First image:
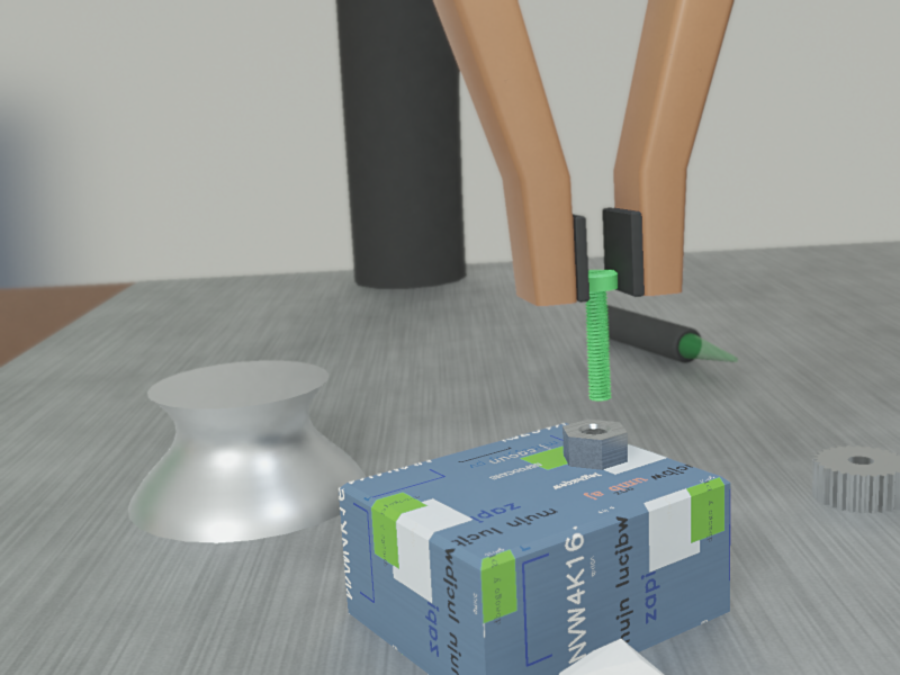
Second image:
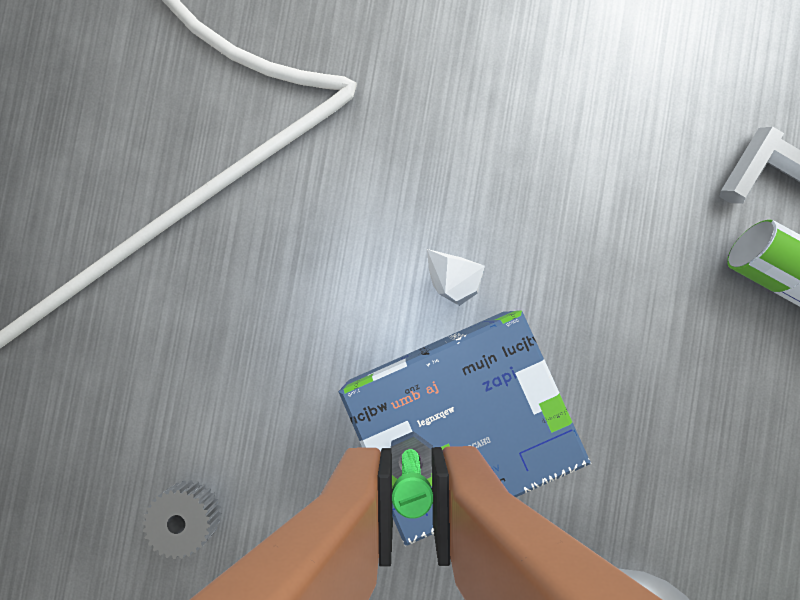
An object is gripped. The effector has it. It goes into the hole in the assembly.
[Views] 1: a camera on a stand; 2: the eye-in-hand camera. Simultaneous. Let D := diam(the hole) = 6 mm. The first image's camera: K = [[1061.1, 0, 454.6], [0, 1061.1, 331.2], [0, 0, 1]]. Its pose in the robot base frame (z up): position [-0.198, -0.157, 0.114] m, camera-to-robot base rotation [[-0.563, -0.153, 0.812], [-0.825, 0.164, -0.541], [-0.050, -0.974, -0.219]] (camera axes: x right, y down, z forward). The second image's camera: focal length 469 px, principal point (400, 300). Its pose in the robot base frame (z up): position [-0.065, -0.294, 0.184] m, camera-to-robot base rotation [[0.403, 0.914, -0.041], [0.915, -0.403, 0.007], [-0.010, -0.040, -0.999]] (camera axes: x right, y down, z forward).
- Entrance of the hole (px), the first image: (594, 429)
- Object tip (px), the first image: (600, 398)
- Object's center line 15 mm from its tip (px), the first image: (597, 331)
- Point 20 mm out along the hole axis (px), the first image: (592, 343)
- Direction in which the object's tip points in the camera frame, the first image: [0.06, 0.98, 0.18]
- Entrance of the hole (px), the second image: (411, 461)
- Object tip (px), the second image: (410, 457)
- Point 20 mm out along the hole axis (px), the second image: (412, 484)
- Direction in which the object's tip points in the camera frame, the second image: [0.00, 0.00, 1.00]
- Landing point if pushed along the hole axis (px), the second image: (410, 449)
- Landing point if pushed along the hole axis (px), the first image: (600, 434)

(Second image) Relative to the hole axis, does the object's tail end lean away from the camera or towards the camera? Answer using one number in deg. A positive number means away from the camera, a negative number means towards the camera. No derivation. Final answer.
3

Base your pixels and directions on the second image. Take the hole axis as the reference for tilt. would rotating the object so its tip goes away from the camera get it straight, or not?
yes

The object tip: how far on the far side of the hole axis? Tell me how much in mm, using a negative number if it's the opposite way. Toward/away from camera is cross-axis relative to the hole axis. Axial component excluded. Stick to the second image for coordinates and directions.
-4

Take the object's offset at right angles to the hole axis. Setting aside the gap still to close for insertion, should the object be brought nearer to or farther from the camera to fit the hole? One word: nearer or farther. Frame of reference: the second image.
farther
